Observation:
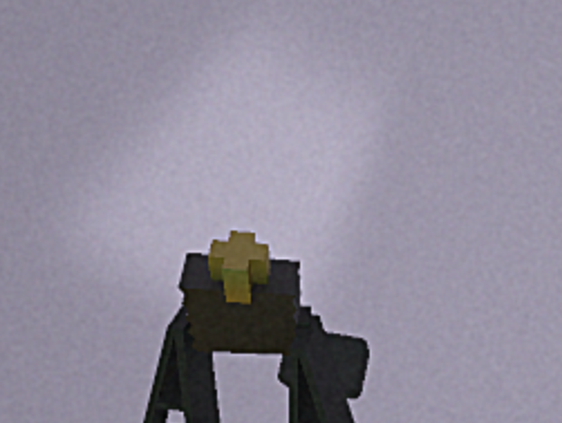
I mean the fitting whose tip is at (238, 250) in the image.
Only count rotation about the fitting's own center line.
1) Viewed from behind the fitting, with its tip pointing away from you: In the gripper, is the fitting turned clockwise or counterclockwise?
Clockwise
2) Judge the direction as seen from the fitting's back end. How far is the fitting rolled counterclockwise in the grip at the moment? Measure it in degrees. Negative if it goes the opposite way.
-10
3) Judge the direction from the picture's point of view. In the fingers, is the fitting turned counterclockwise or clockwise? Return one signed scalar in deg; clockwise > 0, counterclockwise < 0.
-10
